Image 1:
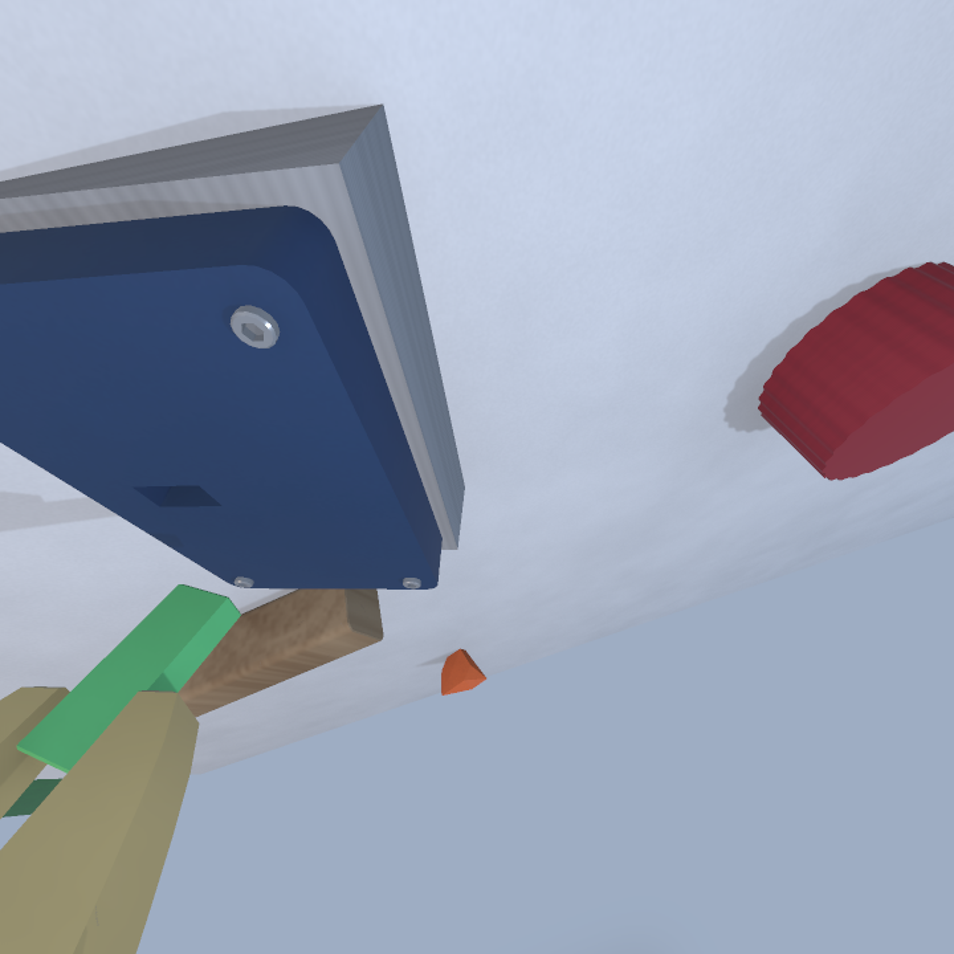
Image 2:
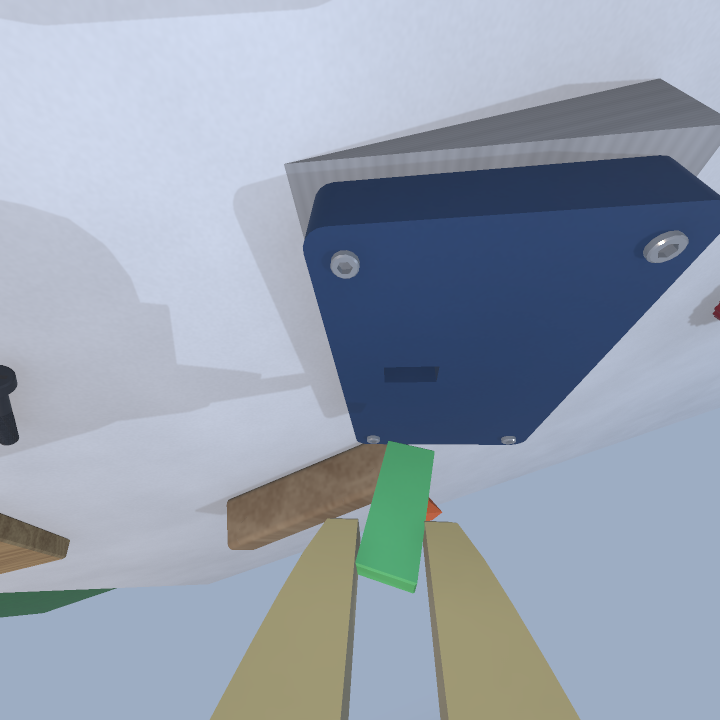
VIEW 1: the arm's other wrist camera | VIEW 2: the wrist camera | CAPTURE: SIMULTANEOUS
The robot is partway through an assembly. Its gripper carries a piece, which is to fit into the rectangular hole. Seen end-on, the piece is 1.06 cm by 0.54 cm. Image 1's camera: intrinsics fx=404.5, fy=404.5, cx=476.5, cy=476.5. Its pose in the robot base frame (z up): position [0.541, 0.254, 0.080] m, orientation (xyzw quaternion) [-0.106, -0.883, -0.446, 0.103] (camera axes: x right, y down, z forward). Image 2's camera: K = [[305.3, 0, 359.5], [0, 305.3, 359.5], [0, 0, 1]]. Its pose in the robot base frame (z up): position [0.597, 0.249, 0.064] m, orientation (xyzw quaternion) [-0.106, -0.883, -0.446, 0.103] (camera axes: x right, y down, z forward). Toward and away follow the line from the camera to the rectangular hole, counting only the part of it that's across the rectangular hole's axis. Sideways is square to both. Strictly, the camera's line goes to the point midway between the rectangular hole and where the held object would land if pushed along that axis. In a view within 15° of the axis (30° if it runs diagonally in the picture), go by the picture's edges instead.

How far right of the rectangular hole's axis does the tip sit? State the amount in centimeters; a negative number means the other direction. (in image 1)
1.09

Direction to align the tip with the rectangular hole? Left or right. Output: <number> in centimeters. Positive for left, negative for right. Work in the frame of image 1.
1.09

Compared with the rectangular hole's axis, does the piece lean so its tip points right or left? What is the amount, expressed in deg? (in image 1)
Right, 19.9°

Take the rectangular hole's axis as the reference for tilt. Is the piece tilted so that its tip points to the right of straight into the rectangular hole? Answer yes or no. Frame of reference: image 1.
yes

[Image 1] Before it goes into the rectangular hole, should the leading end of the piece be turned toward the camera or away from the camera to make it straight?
toward

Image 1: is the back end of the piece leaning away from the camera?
no

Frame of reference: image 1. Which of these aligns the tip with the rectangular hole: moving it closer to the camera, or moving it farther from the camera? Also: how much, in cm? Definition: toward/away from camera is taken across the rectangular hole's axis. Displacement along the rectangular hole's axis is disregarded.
Closer, 1.17 cm

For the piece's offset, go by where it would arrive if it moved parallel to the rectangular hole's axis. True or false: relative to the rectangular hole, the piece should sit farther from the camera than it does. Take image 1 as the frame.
False

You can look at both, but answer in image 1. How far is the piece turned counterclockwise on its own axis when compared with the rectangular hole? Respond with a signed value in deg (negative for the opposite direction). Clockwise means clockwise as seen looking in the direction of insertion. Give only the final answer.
-0.6

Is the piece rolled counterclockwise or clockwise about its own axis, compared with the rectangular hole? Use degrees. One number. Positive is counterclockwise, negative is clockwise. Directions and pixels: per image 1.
-0.6
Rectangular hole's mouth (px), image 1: (178, 496)
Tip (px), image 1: (211, 598)
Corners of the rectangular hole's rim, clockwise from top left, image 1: (131, 486), (198, 485), (222, 506), (159, 507)
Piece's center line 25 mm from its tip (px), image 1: (66, 758)
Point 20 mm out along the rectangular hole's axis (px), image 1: (107, 624)
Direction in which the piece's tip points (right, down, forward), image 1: [0.29, -0.62, 0.73]
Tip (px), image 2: (410, 451)
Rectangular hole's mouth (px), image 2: (410, 374)
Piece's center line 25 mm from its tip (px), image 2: (386, 572)
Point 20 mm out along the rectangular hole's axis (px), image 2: (417, 471)
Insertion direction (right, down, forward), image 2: [0.04, -0.81, 0.58]
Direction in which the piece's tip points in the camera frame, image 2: [0.29, -0.62, 0.73]
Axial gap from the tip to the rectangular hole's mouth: 1.10 cm
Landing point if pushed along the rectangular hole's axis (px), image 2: (408, 408)
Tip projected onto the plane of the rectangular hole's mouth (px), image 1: (235, 541)

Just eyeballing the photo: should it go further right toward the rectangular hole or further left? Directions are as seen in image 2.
It should go further right.

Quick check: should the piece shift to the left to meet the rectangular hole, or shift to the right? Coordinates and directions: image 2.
It should shift to the right.
